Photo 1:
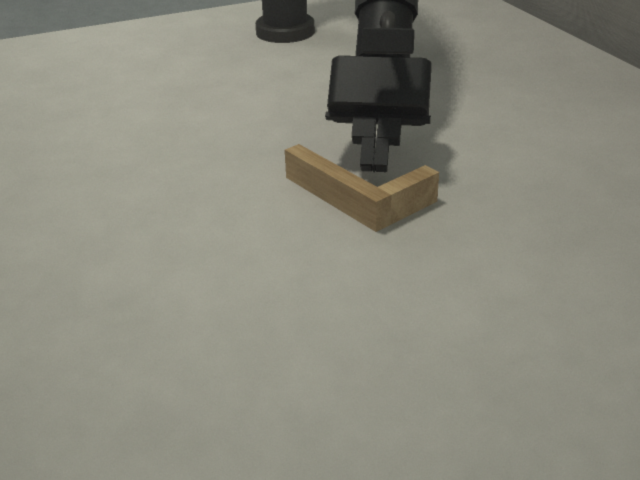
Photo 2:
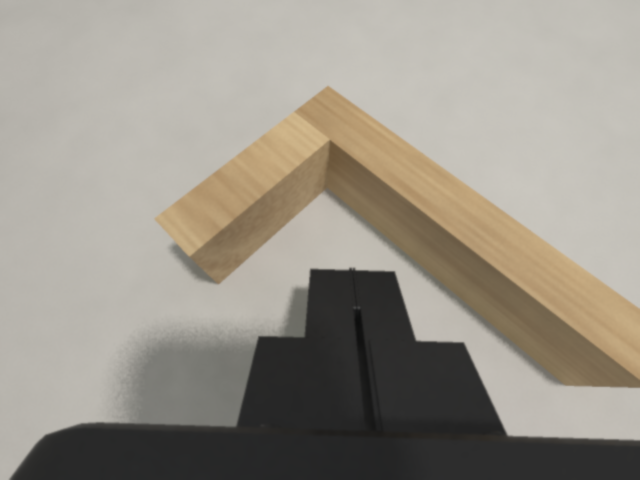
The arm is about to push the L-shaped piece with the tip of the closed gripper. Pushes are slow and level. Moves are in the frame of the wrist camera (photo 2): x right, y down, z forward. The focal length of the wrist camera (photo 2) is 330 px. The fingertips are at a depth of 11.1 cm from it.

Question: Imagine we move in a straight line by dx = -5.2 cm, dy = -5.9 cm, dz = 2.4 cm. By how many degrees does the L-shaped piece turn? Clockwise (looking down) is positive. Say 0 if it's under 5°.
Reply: 24
